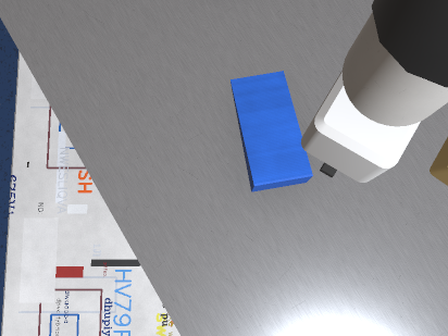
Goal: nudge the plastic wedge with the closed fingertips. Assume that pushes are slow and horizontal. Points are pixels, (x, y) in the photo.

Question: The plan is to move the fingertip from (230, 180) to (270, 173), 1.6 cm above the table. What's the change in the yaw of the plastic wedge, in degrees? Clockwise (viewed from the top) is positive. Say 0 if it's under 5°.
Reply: -21
